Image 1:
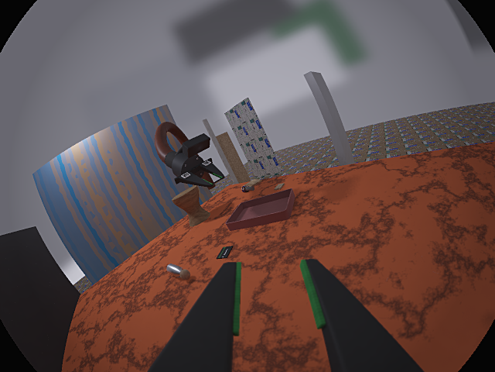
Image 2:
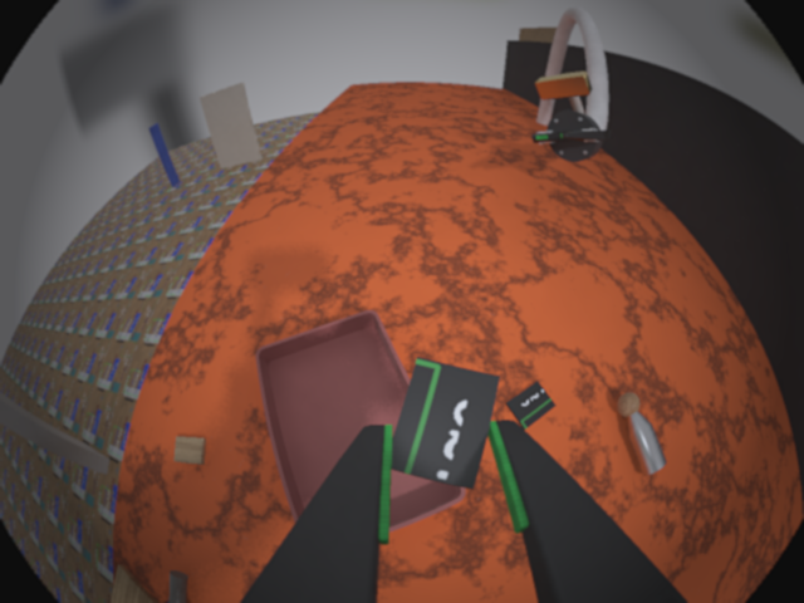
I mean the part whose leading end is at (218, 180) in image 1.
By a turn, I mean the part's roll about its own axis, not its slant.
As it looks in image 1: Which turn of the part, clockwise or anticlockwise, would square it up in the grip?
anticlockwise
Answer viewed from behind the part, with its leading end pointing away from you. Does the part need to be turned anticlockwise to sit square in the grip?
no
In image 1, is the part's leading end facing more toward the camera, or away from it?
toward
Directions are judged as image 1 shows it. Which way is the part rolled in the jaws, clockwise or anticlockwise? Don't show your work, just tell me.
clockwise
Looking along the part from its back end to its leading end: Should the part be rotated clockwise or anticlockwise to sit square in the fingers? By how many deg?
clockwise, 4°
